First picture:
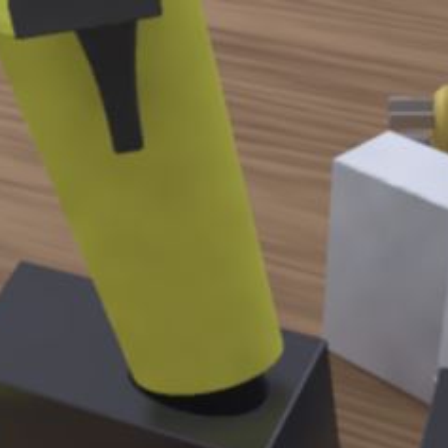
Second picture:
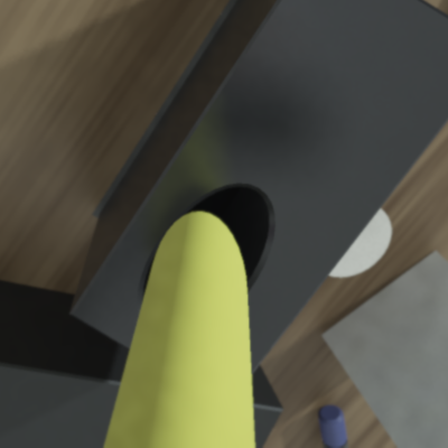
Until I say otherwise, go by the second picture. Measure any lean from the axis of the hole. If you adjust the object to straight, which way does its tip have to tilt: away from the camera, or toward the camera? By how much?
Toward the camera, 3 degrees
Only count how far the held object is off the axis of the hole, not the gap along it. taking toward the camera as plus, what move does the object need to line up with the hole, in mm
+3.7 mm
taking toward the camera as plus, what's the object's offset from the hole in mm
-3.7 mm
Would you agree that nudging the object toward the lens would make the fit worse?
No
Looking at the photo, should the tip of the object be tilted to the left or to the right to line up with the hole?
To the left.
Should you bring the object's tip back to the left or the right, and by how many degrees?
The left, 4°
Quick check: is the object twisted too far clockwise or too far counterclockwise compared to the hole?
counterclockwise
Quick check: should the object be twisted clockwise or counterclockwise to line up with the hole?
clockwise
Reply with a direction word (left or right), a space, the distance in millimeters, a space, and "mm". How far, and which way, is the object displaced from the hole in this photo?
left 1.8 mm
